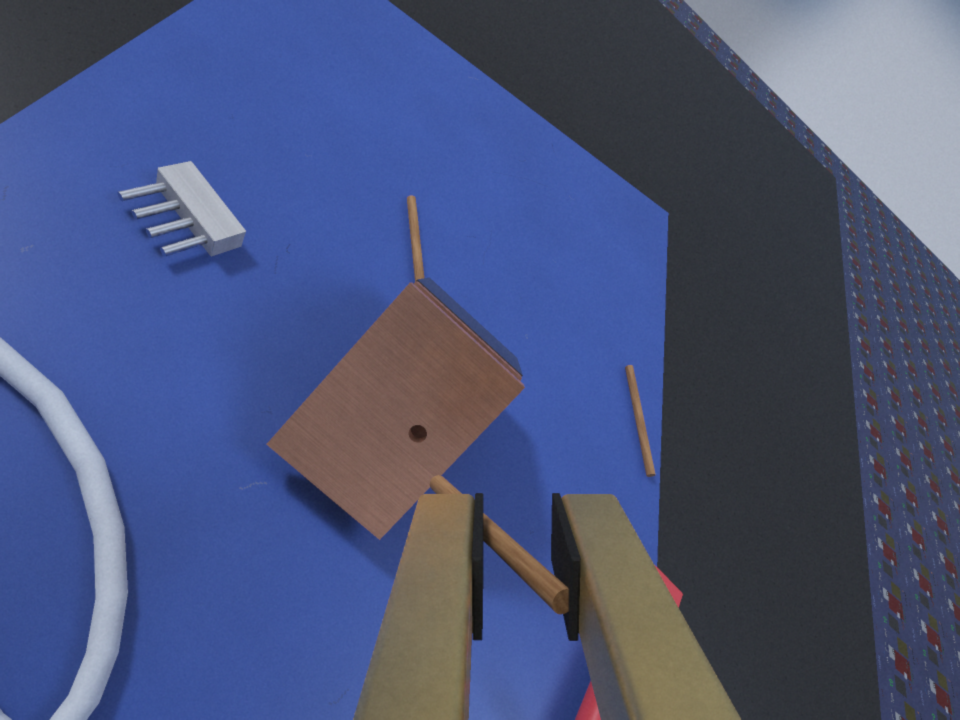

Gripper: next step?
Swing the grasped pin's rear end 23.6 degrees left and 9.6 degrees farther from the camera, pivoting on its tip. Shift the grasped pin 0.93 cm left and 0.34 cm closer to the camera. Then push it straight in.
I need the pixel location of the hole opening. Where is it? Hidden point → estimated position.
[417, 433]
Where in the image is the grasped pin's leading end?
[437, 483]
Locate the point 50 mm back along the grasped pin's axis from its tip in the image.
[536, 576]
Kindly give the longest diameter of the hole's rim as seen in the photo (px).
18 px
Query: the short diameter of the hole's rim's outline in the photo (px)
18 px
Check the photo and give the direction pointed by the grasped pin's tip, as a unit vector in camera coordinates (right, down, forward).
[-0.42, -0.13, 0.90]
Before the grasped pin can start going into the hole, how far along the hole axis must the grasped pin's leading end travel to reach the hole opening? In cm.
2.31 cm
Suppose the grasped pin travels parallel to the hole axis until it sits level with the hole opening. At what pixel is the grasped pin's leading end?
[444, 453]
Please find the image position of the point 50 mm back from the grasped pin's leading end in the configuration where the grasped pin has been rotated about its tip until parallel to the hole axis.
[411, 597]
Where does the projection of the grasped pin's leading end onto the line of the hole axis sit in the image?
[406, 460]
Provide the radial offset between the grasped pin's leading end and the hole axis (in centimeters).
0.99 cm
